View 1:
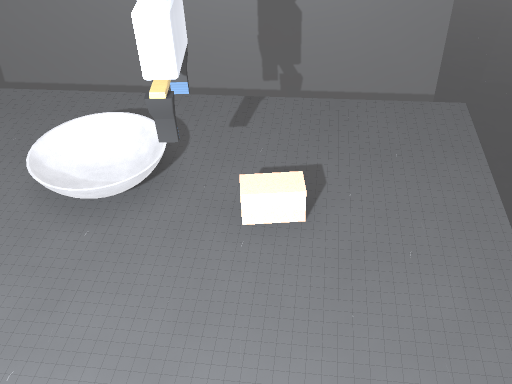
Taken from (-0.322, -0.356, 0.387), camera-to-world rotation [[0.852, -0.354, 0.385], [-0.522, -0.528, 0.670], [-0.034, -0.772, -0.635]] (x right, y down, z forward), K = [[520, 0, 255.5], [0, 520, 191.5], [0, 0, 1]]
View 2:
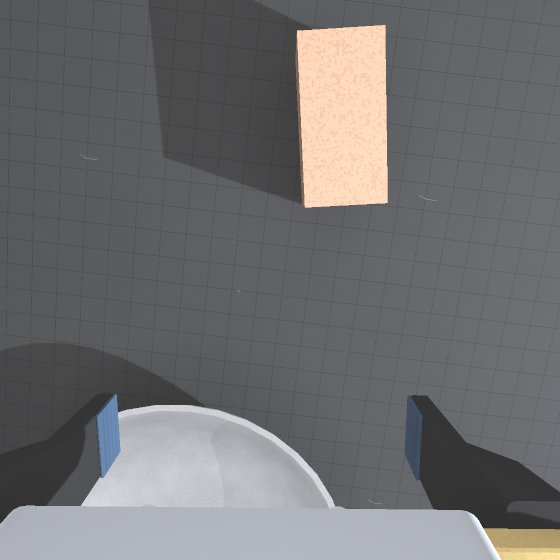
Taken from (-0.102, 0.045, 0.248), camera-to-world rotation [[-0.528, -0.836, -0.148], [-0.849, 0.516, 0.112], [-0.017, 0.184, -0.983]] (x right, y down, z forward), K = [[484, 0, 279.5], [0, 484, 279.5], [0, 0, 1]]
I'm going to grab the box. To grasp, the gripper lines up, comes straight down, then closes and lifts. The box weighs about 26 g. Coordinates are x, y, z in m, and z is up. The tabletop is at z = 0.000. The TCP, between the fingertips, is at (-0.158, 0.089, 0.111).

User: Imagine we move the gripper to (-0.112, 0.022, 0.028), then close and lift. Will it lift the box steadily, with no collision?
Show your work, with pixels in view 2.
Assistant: Open fingertips: (244, 180) and (443, 179)
Their height above the table: 0.028 m
Way in: clear.
The fingers overlap it by 0.014 m from their tips.
Width at the pads: 0.035 m
Once gripped, the pads press on it head-on.
Weight: about 26 g
Center of mass: (338, 126), 0.024 m horizontally from the middle of where it's gripped
The pads can hold that.
Answer: Yes
